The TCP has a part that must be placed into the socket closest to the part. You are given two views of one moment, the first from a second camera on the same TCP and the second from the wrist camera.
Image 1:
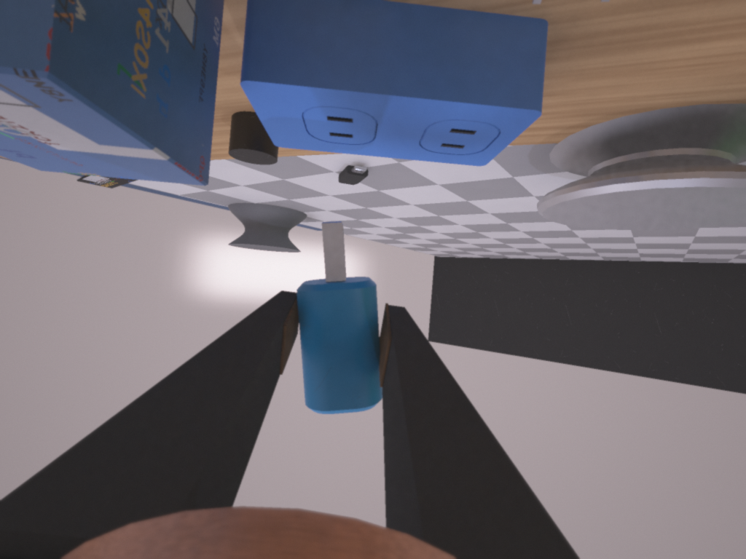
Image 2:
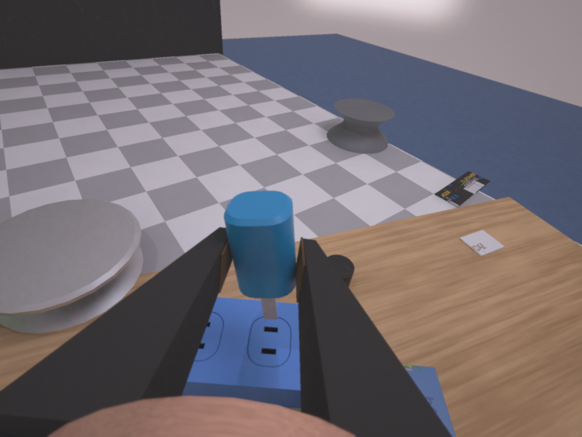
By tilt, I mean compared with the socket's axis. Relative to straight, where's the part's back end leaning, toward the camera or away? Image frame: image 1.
It's leaning away from the camera.
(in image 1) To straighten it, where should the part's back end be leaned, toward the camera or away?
It should be leaned toward the camera.
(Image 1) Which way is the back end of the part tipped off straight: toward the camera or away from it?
The back end is tipped away from the camera.
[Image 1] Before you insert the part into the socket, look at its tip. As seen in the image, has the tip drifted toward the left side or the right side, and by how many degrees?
The left side, 8 degrees
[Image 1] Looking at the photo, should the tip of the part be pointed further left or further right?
It should be pointed further right.
